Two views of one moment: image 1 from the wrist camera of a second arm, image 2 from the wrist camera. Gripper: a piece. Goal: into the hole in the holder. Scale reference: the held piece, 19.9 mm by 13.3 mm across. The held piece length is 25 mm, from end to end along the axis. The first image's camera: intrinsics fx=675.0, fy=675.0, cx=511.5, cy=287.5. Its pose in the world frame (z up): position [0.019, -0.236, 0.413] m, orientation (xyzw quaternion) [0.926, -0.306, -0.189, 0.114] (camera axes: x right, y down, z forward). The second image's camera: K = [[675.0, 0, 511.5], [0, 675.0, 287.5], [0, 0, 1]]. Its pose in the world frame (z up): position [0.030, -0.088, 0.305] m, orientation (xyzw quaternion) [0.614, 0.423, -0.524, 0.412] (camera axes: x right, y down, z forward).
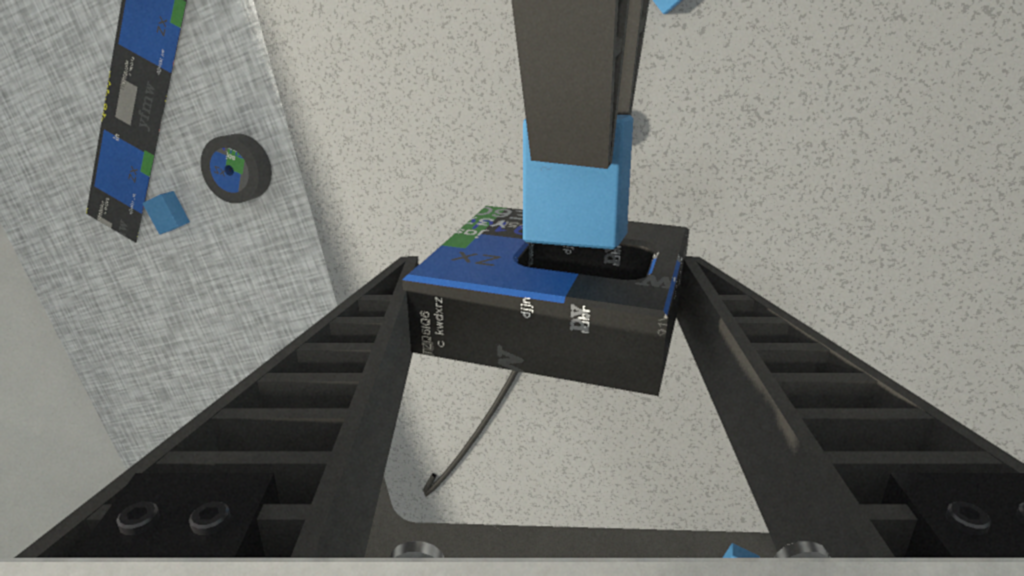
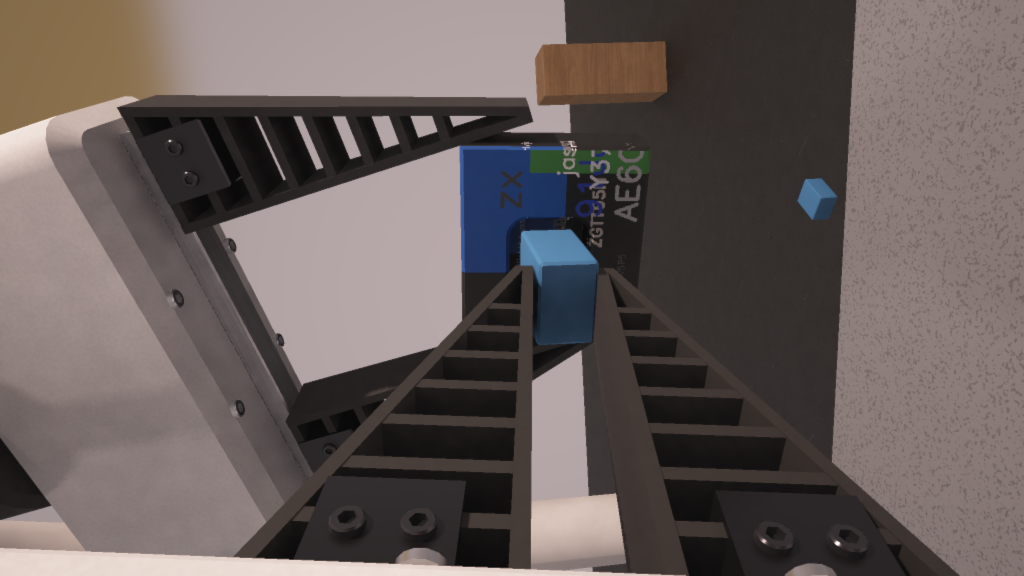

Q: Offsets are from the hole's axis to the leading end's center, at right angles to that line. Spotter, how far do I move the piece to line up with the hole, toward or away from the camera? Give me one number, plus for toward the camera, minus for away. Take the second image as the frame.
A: -2.5 mm
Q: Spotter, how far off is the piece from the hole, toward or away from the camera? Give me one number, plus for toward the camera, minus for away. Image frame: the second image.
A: +2.5 mm
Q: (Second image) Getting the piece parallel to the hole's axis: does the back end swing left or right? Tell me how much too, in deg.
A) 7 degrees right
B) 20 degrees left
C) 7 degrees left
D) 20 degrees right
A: C
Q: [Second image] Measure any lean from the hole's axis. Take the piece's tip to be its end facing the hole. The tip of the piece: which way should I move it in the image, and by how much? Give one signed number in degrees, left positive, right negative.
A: -7°
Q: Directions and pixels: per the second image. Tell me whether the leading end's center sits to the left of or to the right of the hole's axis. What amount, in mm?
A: Left, 0.7 mm
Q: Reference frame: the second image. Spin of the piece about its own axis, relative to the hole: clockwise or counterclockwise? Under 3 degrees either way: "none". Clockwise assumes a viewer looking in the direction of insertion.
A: none
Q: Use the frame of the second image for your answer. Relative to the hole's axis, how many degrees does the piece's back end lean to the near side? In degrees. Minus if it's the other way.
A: +1
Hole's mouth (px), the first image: (586, 253)
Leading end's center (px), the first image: (575, 238)
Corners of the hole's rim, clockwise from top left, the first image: (539, 230), (657, 243), (643, 280), (511, 263)
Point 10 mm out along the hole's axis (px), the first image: (589, 208)
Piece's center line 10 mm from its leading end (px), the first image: (577, 191)
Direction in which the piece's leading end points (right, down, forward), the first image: [0.00, 0.95, 0.32]
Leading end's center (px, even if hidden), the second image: (545, 266)
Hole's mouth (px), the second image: (548, 270)
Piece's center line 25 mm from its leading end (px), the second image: (567, 304)
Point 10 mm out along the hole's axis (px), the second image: (552, 285)
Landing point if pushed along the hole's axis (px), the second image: (544, 261)
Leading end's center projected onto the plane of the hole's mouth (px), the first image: (575, 254)
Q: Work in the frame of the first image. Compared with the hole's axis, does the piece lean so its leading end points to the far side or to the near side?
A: Near side
